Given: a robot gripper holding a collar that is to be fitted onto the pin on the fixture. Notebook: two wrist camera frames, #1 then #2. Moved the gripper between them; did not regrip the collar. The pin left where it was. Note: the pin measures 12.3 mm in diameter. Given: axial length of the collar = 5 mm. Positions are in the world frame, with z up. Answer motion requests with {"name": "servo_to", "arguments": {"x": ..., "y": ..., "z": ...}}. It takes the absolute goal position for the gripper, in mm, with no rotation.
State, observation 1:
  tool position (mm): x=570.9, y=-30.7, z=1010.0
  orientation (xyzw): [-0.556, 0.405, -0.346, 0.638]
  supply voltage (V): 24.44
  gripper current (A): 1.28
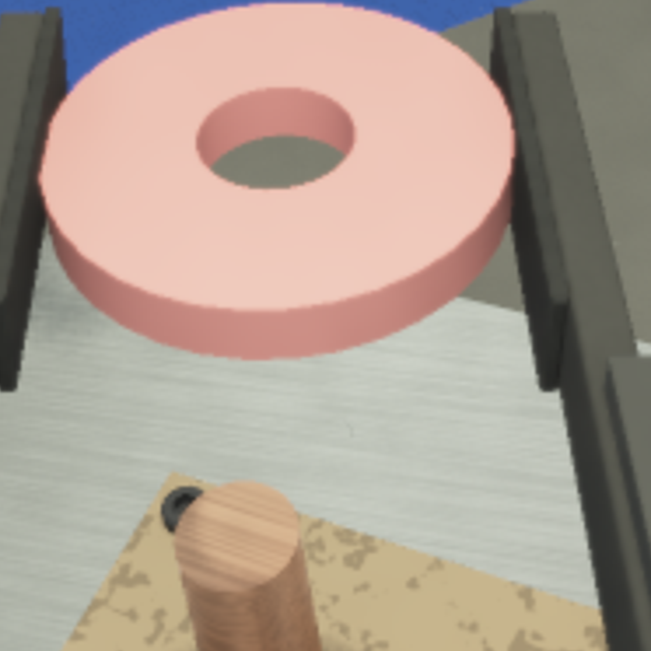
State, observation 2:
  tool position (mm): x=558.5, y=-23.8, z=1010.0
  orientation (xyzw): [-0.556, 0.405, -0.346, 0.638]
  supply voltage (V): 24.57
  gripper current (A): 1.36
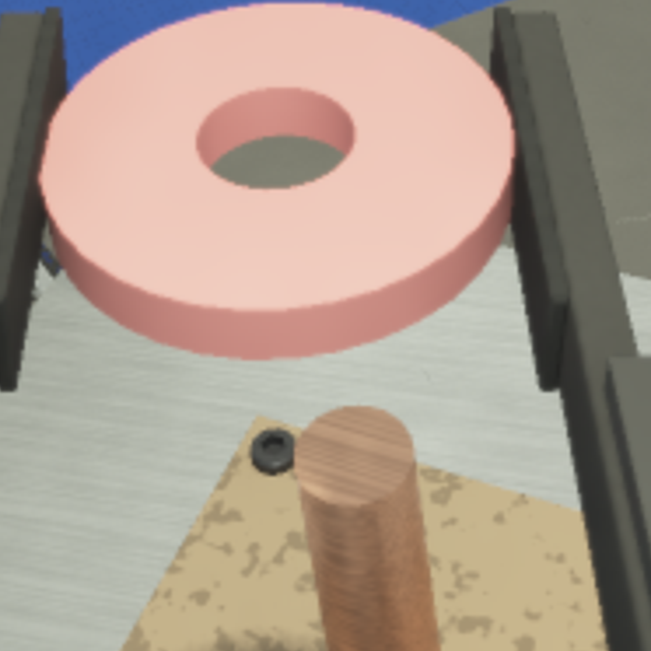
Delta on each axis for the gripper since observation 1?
x=-12.4, y=6.9, z=0.0

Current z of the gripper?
1010.0

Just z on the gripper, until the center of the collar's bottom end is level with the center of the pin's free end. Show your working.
Now at x=558.5, y=-23.8, z=1010.0
Move by x=0.0, y=0.0, z=-39.1
x: 558.5 + 0.0 = 558.5
y: -23.8 + 0.0 = -23.8
z: 1010.0 - 39.1 = 970.9
Answer: {"name": "servo_to", "arguments": {"x": 558.5, "y": -23.8, "z": 970.9}}

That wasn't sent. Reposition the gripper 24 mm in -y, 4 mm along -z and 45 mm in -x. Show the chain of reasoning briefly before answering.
Now at x=558.5, y=-23.8, z=1010.0
Move by x=-45.0, y=-24.0, z=-4.0
x: 558.5 - 45.0 = 513.5
y: -23.8 - 24.0 = -47.8
z: 1010.0 - 4.0 = 1006.0
Answer: {"name": "servo_to", "arguments": {"x": 513.5, "y": -47.8, "z": 1006.0}}
